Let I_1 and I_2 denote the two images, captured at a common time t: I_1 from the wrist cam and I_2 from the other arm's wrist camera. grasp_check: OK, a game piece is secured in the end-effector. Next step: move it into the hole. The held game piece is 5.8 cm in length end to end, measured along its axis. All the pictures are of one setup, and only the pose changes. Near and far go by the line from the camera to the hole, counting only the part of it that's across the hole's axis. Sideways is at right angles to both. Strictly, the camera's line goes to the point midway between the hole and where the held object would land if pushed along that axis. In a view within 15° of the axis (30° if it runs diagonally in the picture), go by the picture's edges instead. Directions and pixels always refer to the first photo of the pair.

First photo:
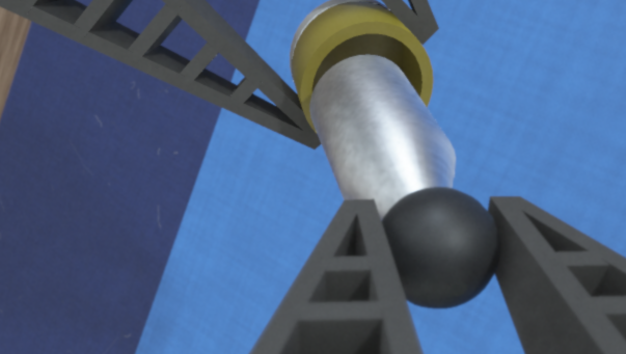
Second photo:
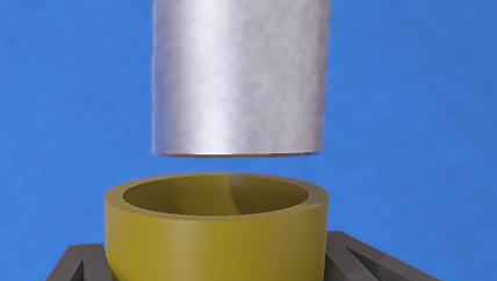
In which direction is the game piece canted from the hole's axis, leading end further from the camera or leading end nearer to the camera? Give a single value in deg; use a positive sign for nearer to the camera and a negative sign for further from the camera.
+8
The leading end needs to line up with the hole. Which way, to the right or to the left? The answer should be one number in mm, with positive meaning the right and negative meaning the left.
+2.7
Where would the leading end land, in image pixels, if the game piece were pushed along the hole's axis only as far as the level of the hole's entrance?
(354,92)
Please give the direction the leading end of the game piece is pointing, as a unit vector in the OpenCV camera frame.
[-0.17, -0.64, 0.75]

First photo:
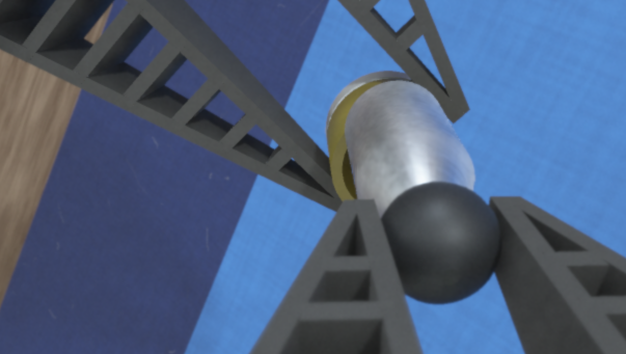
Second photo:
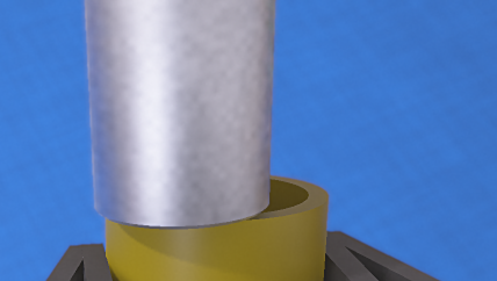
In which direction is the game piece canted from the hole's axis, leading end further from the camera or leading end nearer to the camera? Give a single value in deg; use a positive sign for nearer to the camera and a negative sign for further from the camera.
-1
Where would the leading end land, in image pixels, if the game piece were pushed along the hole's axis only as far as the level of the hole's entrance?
(393,127)
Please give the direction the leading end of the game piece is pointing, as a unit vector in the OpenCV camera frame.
[0.00, -0.52, 0.85]

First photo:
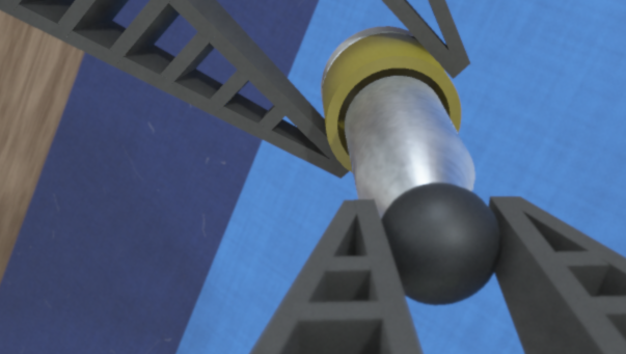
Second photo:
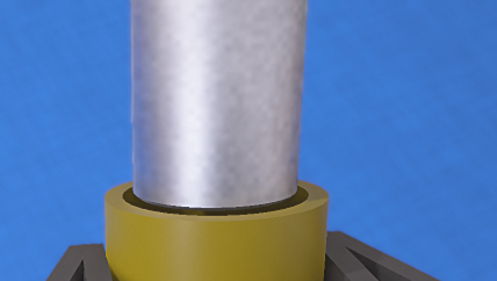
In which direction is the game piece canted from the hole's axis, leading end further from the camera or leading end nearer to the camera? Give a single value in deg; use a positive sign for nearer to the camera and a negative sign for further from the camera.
0
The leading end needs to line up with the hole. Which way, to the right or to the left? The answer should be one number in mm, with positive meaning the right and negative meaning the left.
0.0
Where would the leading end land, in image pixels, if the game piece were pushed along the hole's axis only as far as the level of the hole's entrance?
(393,122)
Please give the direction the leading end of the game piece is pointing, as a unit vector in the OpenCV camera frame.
[-0.01, -0.54, 0.84]
